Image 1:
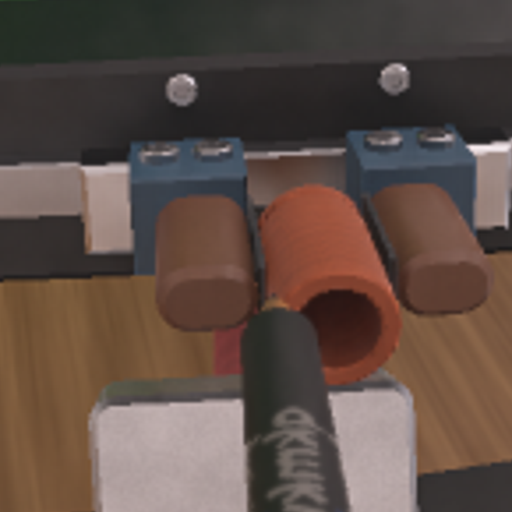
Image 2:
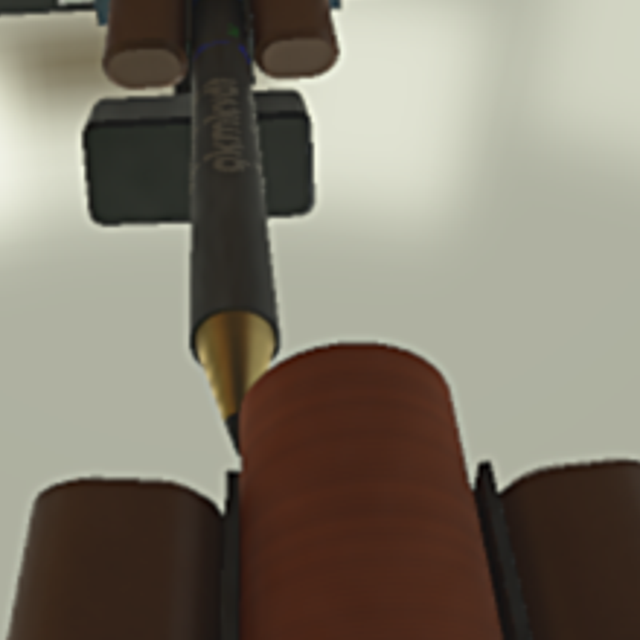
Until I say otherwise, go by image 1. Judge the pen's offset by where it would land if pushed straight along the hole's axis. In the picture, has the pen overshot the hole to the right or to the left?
It has overshot to the left.
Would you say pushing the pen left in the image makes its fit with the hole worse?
Yes
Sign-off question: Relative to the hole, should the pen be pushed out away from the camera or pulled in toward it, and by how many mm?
Out away from the camera, 6.9 mm
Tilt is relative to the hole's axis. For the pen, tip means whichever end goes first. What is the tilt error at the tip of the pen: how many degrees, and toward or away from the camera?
6° away from the camera
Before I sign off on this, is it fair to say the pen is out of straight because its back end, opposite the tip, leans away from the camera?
No
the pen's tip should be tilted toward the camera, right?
yes
